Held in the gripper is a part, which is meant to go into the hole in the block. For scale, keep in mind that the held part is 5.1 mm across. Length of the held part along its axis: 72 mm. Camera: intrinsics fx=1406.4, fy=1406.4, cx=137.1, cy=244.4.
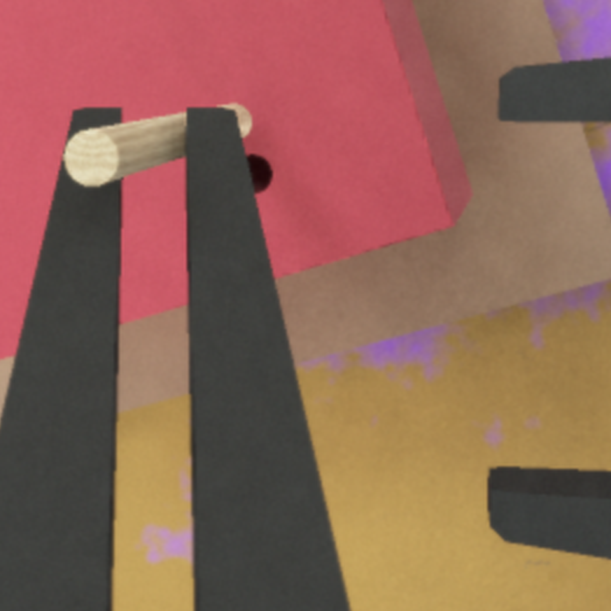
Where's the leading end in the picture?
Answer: (233, 122)
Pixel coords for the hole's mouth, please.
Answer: (253, 174)
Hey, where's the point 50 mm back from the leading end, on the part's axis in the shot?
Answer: (147, 143)
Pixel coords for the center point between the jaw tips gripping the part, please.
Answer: (154, 133)
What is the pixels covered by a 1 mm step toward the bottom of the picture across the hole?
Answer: 7.0
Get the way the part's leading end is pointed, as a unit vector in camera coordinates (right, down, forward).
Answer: [0.25, -0.13, 0.96]
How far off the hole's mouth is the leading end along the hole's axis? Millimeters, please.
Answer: Hard to tell when looking along the axis: roughly 0 to 13 mm. A side view would settle it.
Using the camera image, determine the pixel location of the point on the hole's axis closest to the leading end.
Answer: (247, 176)
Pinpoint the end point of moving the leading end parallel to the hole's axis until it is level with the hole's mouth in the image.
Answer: (239, 120)
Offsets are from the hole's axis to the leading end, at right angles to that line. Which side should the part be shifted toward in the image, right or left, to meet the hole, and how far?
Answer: Right, 2 mm
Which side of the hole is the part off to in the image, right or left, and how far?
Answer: Left, 2 mm
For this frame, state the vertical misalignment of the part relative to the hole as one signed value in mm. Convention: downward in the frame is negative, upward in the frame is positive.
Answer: +8 mm
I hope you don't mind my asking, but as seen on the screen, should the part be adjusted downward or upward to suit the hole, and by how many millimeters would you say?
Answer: Downward, 8 mm
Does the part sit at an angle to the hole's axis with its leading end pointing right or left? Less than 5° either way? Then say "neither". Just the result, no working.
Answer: neither
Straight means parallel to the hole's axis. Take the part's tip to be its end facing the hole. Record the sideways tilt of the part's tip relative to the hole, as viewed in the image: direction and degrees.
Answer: Left, 2°
